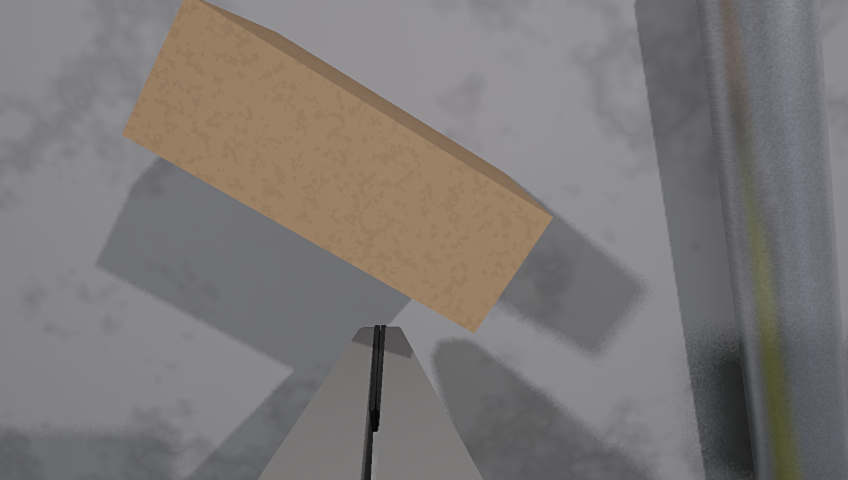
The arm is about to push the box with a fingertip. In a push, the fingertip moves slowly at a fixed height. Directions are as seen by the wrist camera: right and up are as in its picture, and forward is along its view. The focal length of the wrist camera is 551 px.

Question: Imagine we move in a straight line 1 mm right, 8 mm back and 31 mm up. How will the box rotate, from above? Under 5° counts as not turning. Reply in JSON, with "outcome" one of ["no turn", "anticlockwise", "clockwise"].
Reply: {"outcome": "anticlockwise"}

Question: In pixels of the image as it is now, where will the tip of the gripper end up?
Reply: (381, 189)

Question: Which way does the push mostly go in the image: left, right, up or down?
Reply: up

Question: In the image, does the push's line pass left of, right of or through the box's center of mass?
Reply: Right of it
